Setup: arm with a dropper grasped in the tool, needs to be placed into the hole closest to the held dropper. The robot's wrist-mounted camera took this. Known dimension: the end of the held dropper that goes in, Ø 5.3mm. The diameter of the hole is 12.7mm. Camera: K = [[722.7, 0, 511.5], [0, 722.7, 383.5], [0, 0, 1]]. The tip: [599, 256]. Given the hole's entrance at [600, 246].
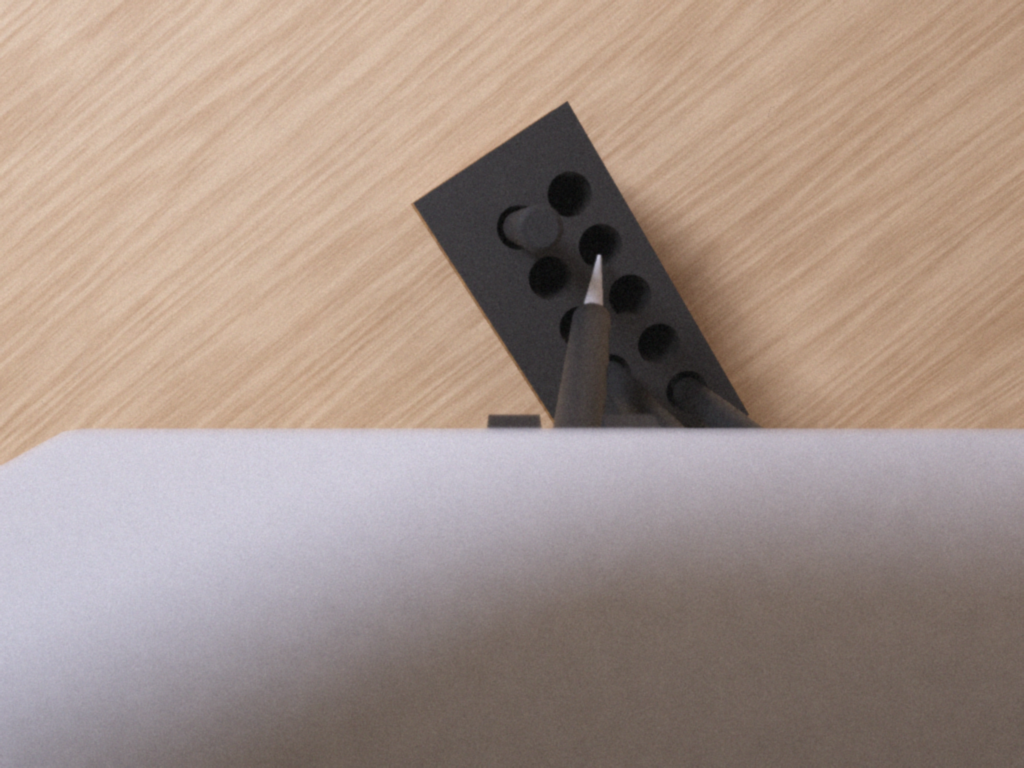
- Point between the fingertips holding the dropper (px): [569, 441]
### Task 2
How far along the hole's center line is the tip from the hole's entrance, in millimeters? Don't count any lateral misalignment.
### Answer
Hard to tell when looking along the axis: roughly 0 to 15 mm. A side view would settle it.
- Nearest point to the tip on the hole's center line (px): [601, 246]
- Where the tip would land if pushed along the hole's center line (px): [598, 256]
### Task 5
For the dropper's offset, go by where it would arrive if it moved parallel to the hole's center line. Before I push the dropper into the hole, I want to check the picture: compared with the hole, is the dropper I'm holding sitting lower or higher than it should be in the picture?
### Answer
lower
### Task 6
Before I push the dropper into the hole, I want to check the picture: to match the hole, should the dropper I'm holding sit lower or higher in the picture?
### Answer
higher
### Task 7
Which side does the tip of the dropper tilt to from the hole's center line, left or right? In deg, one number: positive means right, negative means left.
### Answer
11
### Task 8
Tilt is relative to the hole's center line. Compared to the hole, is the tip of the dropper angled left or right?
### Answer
Right.
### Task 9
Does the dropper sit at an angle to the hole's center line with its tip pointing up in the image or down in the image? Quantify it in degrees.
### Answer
Up, 16°
